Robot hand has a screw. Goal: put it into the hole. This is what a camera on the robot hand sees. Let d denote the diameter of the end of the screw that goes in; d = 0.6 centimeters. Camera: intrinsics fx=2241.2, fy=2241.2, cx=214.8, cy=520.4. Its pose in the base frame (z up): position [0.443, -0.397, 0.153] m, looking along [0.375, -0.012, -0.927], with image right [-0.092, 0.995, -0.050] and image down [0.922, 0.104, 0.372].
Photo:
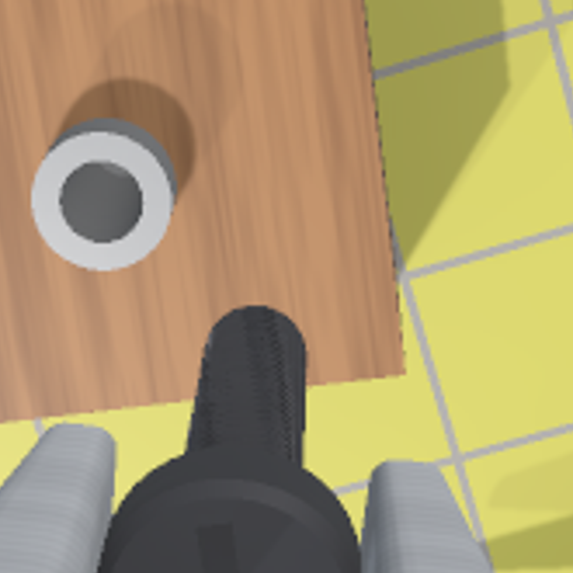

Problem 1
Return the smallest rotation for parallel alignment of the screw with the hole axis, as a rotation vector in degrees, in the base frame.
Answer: [0, 0, 0]
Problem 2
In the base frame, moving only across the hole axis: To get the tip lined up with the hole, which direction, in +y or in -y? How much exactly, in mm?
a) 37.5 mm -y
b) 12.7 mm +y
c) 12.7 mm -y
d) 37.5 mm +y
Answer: c
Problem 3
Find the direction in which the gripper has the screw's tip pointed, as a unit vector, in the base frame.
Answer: [0.00, 0.00, -1.00]
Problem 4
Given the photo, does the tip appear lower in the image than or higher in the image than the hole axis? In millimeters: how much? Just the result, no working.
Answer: Higher, 1.6 mm
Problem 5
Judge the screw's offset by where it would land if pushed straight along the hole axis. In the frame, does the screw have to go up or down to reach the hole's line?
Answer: It has to go down in the frame.
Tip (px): (255, 353)
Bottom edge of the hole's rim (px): (102, 242)
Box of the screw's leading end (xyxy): [204, 304, 306, 401]
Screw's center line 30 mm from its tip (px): (232, 558)
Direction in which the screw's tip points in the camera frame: [0.05, -0.37, 0.93]
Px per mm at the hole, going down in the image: 13.2
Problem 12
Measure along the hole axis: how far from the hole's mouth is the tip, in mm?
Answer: Unclear when looking along the axis: about 29 to 47 mm. A side view would help.
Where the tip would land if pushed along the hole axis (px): (274, 182)
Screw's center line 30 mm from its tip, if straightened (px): (232, 558)
